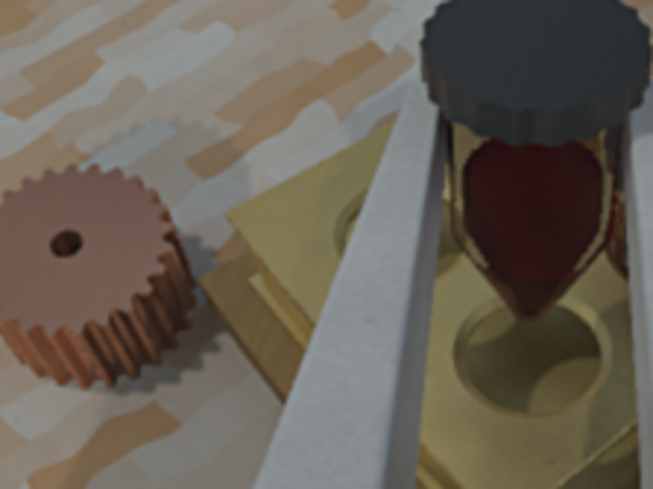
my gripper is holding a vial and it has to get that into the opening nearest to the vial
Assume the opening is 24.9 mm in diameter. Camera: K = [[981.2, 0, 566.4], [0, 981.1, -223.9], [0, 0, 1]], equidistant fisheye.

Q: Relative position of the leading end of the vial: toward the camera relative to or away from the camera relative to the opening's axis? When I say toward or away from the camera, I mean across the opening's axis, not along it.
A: toward
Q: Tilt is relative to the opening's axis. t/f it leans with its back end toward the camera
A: false
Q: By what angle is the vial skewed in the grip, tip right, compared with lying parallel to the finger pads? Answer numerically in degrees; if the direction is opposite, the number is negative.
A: -1.6
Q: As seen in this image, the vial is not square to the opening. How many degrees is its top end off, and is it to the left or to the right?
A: 1.8 degrees, to the right
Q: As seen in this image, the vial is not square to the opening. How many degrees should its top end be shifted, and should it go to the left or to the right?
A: 1.8 degrees, to the left
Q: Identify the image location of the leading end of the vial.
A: (530, 308)
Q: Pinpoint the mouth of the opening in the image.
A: (532, 351)
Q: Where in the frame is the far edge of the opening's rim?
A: (530, 296)
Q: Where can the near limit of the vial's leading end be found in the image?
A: (530, 322)
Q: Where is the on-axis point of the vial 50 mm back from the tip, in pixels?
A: (535, 72)
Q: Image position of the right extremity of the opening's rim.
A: (602, 348)
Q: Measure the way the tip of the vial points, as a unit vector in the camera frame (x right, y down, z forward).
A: [-0.04, 0.94, 0.34]
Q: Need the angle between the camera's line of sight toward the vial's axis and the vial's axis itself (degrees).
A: 38.8°
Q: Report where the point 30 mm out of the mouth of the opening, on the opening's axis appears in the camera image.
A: (529, 256)
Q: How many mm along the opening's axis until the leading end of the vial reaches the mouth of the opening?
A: 19 mm
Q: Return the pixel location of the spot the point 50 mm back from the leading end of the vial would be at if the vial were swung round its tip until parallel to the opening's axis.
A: (524, 95)
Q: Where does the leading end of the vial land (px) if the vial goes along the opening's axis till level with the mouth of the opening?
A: (532, 365)
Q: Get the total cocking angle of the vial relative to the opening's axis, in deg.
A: 5.6°
